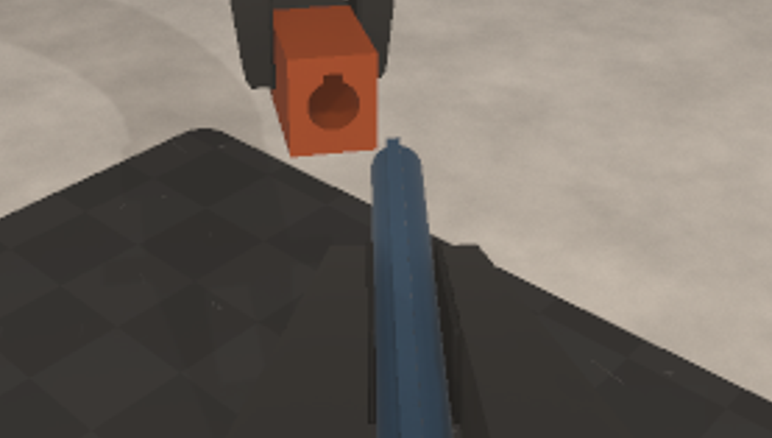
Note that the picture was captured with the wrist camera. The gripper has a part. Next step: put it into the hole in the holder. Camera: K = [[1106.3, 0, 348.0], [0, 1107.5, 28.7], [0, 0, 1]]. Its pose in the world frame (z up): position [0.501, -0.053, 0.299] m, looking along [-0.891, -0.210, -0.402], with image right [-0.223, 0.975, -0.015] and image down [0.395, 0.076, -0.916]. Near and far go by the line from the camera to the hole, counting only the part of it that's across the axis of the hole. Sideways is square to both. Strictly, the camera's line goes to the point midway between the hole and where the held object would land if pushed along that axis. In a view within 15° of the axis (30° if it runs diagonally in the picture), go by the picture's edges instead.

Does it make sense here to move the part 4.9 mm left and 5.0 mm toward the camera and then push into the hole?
No. Tilt the part's rear end 10° right and 5° away from the camera, pivoting on its tip. Twist it 7° clockwise, as seen from its rear end. Then make that move, and slide it straight in.
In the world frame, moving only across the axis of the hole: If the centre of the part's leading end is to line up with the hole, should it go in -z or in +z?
+z
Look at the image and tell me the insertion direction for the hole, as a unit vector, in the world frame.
[-0.91, -0.40, -0.07]
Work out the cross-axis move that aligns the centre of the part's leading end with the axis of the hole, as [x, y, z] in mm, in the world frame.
[2.4, -5.9, 2.9]
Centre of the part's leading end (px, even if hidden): (396, 166)
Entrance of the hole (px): (333, 105)
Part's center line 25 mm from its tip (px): (402, 252)
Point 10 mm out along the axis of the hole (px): (344, 130)
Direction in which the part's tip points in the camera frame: [0.01, -0.33, 0.94]
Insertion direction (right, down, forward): [-0.18, -0.33, 0.93]
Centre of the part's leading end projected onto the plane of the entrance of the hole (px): (371, 117)
